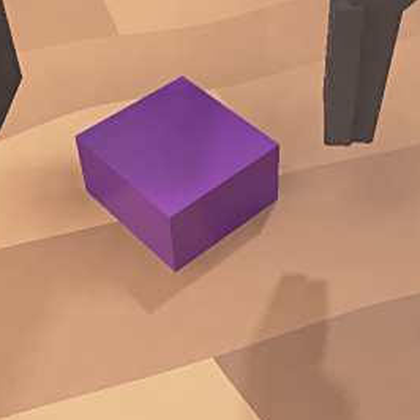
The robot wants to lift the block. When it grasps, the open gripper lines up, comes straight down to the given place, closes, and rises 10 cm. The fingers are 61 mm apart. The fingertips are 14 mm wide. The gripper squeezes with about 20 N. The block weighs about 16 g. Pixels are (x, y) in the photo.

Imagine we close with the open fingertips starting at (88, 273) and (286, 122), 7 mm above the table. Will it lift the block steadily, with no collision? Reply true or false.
true
